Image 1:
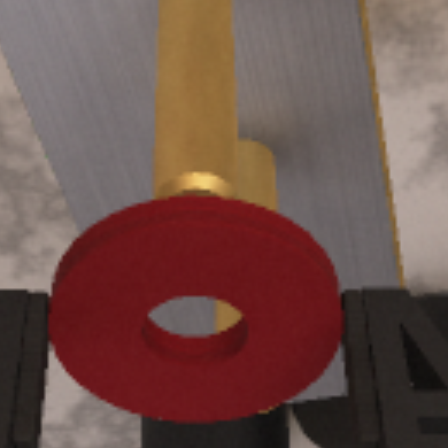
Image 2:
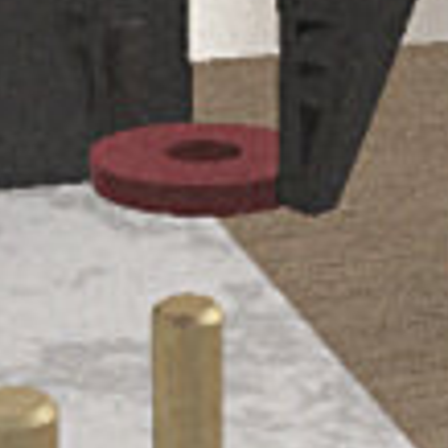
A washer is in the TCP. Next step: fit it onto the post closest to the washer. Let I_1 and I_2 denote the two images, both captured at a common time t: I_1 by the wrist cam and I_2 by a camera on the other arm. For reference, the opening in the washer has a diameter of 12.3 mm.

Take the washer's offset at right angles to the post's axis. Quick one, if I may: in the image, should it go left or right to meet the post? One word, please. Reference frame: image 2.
left

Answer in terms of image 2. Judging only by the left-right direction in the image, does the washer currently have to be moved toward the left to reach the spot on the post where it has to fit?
Yes

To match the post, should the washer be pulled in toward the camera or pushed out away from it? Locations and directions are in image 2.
Pulled in

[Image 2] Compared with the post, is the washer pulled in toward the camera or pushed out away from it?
Pushed out

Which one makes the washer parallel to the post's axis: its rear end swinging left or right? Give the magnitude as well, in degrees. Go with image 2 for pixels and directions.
0 deg
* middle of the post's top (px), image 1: x=196, y=213
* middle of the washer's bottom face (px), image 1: x=195, y=301
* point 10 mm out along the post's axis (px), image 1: x=196, y=268
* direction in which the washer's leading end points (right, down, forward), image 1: [0.01, -0.75, 0.66]
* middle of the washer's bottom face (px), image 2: x=202, y=182
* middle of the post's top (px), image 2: x=187, y=303
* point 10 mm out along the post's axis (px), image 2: x=187, y=242
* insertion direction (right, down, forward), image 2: [0.04, 0.97, 0.23]
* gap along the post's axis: 18.7 mm
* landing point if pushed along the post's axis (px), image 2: x=203, y=297
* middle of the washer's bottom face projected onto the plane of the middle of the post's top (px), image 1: x=194, y=193
